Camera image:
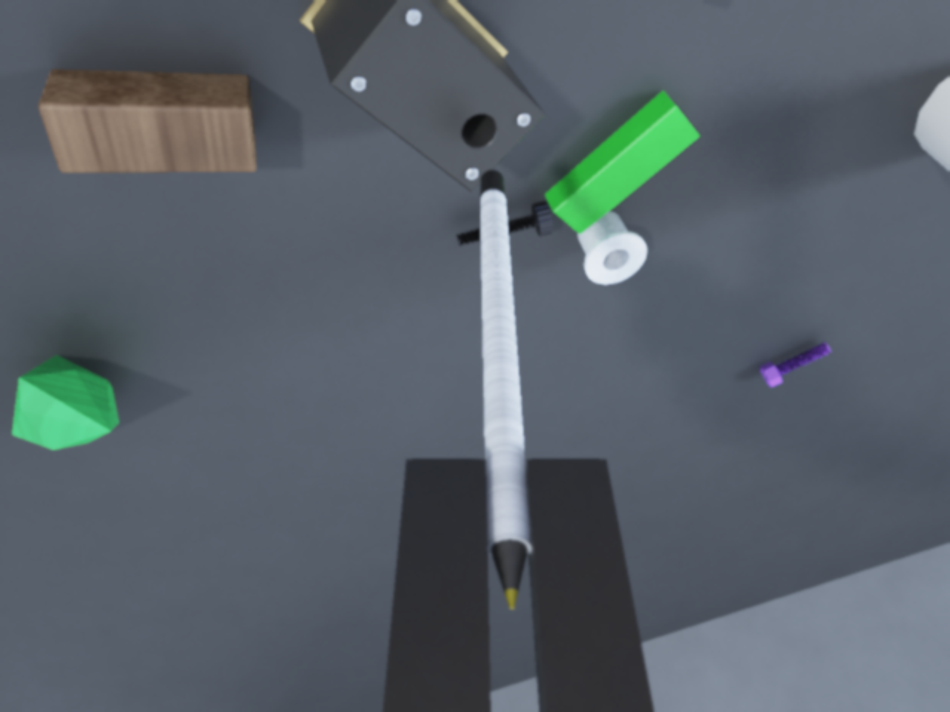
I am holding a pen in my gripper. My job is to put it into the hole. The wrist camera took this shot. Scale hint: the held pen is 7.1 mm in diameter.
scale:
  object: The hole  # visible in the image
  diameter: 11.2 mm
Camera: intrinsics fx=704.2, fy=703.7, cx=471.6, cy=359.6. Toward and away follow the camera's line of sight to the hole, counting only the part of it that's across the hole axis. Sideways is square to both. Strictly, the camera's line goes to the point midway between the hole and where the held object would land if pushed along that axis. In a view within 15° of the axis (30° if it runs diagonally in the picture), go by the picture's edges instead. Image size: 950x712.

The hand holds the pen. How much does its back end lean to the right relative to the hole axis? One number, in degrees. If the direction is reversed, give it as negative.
-11
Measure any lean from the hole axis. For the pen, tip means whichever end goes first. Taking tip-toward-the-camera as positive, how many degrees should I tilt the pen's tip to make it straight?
12 degrees
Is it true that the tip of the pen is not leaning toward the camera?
Yes
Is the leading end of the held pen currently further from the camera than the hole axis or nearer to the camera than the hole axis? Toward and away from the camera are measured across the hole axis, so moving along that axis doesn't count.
Further
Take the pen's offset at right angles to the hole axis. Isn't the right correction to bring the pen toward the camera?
Yes
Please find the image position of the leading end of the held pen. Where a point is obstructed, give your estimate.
(491, 179)
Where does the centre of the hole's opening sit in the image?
(479, 131)
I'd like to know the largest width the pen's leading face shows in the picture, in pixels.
17
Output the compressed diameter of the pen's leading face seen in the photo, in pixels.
16
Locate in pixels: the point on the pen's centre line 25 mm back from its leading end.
(493, 221)
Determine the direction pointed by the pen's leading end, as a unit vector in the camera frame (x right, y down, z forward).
[0.00, -0.65, 0.76]
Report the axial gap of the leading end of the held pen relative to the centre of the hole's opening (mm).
16.4
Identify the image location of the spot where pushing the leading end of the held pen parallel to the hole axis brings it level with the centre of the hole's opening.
(477, 152)
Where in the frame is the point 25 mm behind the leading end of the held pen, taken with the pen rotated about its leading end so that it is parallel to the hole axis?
(517, 225)
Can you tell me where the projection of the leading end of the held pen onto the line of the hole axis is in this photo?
(494, 158)
